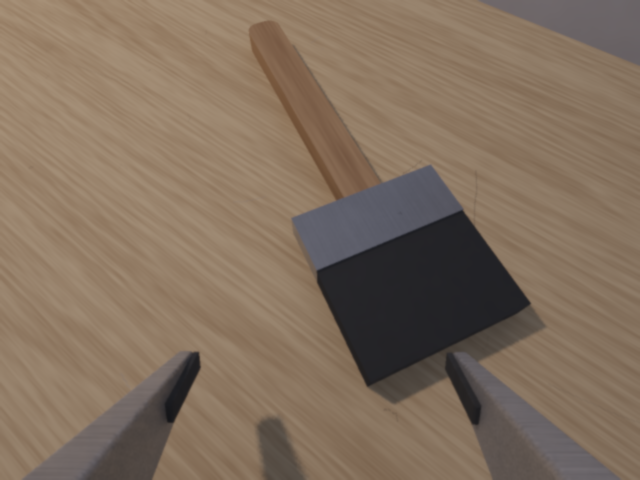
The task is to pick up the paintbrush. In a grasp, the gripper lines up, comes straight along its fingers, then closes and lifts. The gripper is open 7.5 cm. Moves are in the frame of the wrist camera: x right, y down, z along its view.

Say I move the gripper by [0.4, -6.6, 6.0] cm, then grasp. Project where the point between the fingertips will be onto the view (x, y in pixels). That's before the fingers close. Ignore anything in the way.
[330, 175]

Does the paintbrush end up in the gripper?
No.
